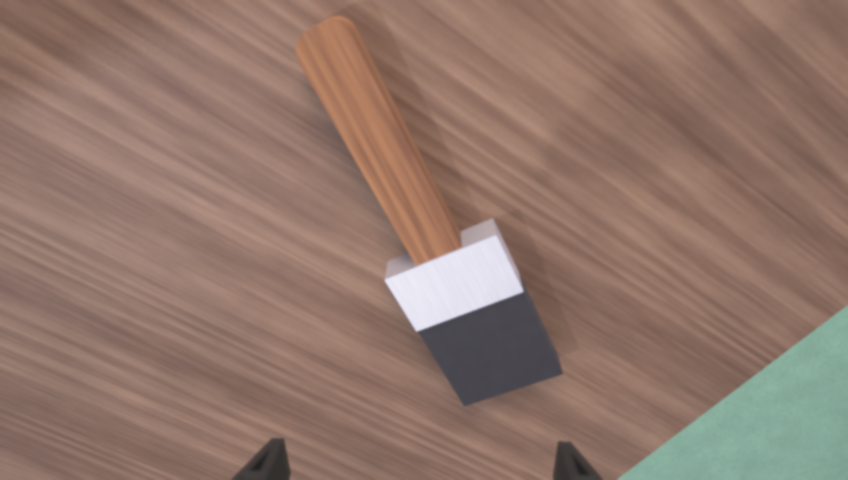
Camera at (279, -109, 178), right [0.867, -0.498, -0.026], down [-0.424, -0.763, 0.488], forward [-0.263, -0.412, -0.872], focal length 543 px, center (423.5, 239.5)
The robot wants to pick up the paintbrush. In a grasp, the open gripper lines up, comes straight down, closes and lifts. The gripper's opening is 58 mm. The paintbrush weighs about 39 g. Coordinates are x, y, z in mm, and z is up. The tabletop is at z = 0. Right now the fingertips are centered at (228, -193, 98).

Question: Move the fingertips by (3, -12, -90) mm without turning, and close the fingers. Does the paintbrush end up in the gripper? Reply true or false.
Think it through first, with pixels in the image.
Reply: Open fingertips: (373, 269) and (530, 270)
Their height above the table: 8 mm
Way in: clear.
The fingers overlap it by 5 mm from their tips.
Width at the pads: 50 mm
Once gripped, the pads press on it head-on.
Weight: about 39 g
Center of mass: (445, 261), 2 mm horizontally from the middle of where it's gripped
The pads can hold that.
Answer: true
